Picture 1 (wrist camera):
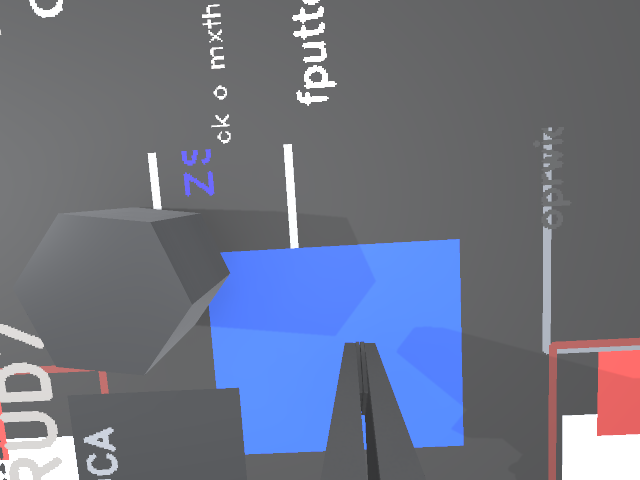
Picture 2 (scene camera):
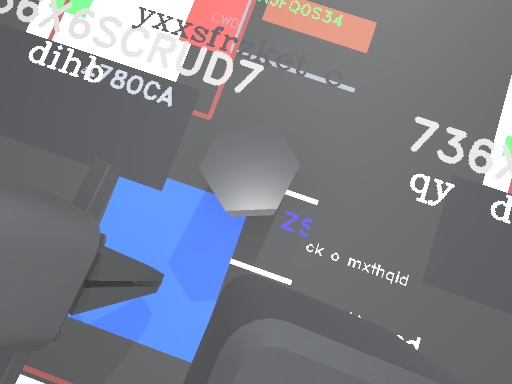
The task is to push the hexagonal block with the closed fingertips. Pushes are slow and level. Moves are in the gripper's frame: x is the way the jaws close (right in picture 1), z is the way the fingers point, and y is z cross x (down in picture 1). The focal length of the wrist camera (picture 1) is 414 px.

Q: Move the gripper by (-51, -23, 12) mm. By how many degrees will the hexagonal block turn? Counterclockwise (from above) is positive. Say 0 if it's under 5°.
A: 13
